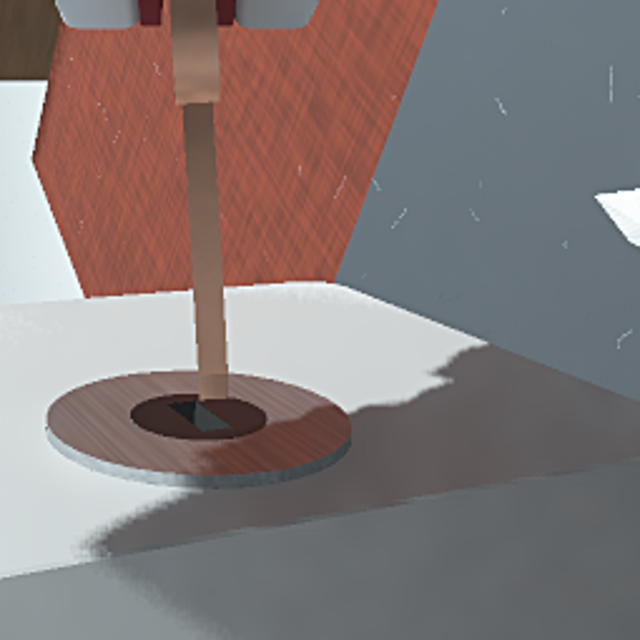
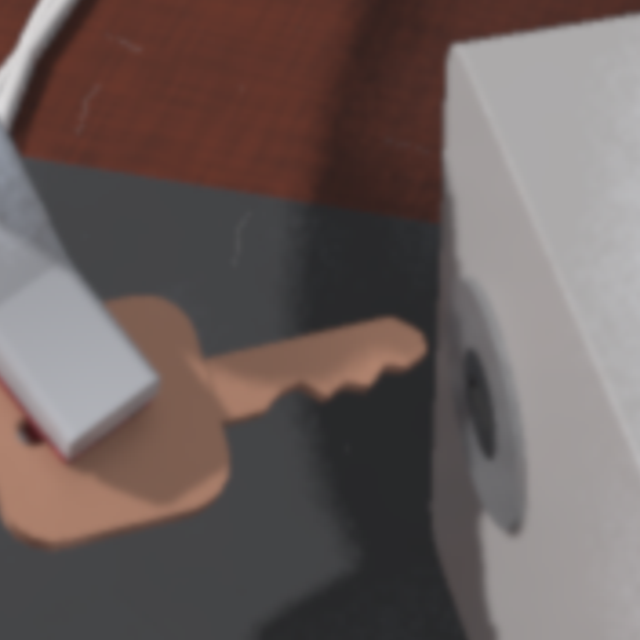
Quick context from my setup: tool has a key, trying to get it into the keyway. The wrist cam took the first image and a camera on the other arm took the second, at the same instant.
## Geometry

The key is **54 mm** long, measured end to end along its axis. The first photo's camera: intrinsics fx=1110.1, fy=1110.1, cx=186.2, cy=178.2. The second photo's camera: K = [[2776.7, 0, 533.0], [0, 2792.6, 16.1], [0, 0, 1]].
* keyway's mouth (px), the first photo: (198, 415)
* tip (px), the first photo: (214, 395)
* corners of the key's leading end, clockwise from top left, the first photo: (199, 393), (228, 391), (229, 398), (199, 399)
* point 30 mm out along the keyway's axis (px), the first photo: (207, 123)
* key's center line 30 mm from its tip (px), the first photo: (195, 74)
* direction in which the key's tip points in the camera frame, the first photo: [0.06, 1.00, 0.06]
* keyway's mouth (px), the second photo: (480, 403)
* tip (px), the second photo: (421, 345)
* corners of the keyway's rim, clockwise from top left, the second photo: (470, 369), (490, 420), (489, 439), (470, 387)
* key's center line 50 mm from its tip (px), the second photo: (23, 437)
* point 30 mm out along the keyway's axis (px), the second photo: (239, 451)
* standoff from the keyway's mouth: 5 mm
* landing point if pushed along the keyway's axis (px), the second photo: (461, 338)
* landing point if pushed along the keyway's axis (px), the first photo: (212, 448)

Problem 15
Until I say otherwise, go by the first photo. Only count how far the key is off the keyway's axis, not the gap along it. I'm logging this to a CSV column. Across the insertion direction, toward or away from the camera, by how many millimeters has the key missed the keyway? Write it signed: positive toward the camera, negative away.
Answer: 9

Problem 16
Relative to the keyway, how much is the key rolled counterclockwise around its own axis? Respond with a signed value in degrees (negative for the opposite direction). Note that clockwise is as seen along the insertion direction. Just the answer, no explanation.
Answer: -25

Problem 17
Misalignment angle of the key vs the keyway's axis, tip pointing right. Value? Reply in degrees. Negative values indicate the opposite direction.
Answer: 5

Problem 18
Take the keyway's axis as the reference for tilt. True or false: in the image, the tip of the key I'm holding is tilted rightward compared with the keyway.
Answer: True

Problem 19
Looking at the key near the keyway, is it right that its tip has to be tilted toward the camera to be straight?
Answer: No

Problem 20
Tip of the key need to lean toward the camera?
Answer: No

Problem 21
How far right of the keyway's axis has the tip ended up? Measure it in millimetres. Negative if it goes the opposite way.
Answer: 1

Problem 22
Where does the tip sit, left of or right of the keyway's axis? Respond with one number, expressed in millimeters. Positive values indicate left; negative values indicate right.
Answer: -1

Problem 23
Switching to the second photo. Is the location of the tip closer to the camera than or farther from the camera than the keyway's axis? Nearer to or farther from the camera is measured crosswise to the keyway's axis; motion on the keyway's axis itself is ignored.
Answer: farther
